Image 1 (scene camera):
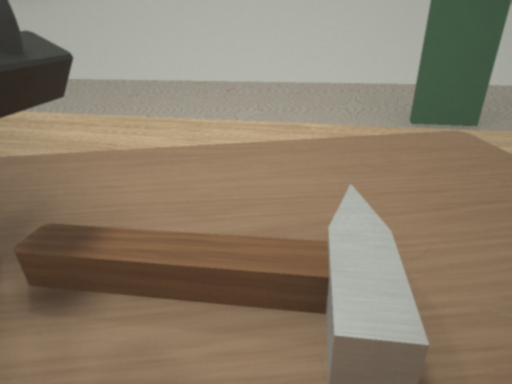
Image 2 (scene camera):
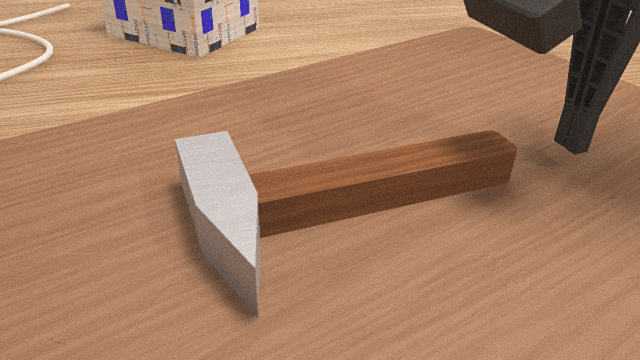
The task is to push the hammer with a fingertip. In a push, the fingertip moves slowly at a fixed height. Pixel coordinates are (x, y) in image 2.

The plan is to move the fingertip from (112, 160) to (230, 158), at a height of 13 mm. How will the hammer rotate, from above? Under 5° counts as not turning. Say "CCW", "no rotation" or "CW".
CW
